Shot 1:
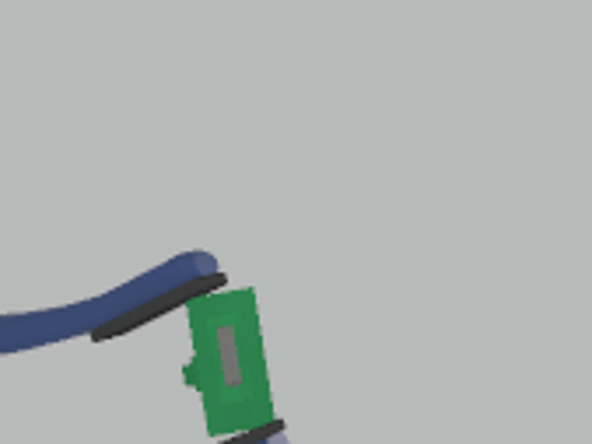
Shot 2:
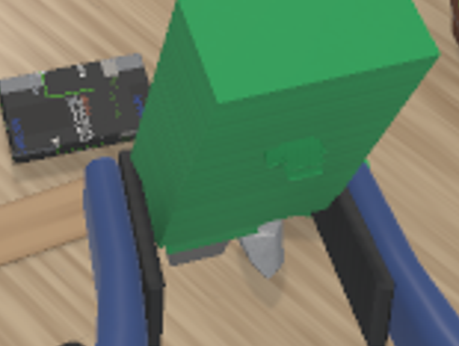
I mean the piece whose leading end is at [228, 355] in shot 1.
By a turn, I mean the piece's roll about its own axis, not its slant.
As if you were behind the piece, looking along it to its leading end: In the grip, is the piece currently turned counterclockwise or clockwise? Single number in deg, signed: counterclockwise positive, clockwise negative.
13
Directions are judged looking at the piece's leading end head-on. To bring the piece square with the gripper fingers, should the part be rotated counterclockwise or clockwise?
Counterclockwise
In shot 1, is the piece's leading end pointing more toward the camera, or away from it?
Toward
